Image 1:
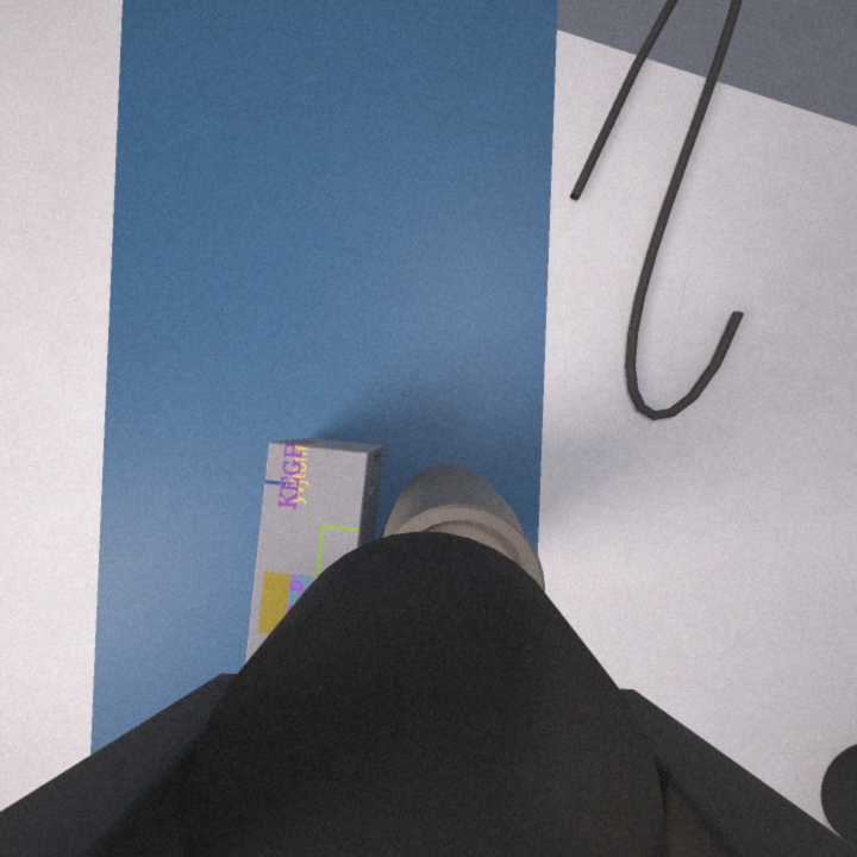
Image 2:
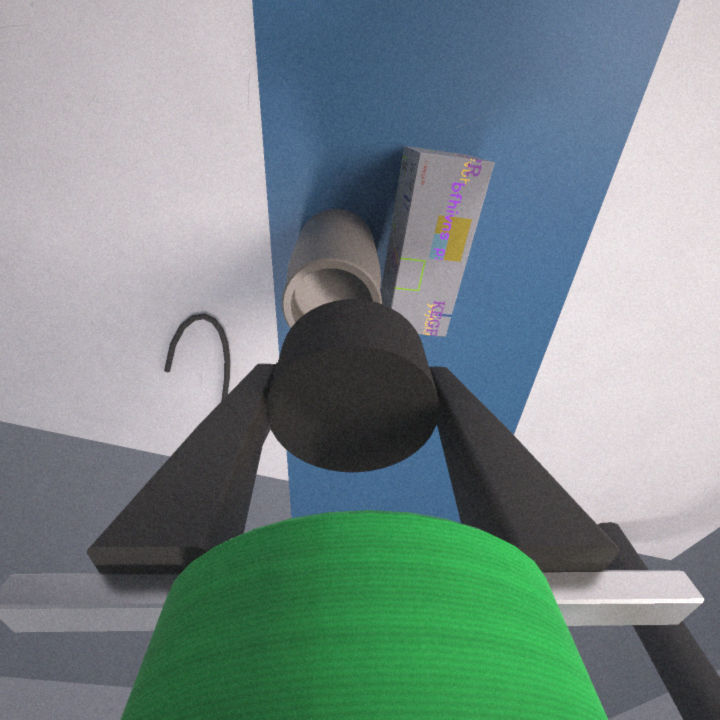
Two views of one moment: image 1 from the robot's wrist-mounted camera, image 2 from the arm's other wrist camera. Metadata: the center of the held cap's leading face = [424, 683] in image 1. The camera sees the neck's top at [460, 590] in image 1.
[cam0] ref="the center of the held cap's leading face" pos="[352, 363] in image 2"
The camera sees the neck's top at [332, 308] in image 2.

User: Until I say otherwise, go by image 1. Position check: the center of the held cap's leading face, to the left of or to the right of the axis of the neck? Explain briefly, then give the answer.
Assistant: Leading end at [424, 683], neck at [460, 590]
Gap along the axis ≈ 47.8 mm
Pushed straight on, it lands at [427, 586]
Its miss has a component of 32.1 px to the left
Scale that way ≈ 3.42 px/mm
Offset = 32.1 / 3.42 = 9.4 mm
Final answer: left

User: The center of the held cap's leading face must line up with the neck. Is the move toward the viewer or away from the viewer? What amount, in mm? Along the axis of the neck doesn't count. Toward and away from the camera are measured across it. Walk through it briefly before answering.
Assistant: Image 1: leading end at [424, 683], neck at [460, 590]
Image 2: leading end at [352, 363], neck at [332, 308]
Let g be the gap along the axis, d the offset away from image 1's camera, and s the offset to the right in image 1
s ≈ -9.4 mm
In image 1 it looks 14.8 mm out along the axis: 0.36 g + 0.93 d + 0.09 s = 14.8
In image 2 it looks 20.6 mm out along the axis: 0.43 g - 0.89 d + 0.14 s = 20.6
Solving: g = 47.6 mm, d = -1.6 mm
Final answer: away, 1.6 mm
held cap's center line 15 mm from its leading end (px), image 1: [424, 740]
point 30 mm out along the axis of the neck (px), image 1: [468, 641]
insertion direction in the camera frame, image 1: [0.02, 0.01, 1.00]
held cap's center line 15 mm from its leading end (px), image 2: [352, 388]
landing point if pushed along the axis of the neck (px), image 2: [351, 309]
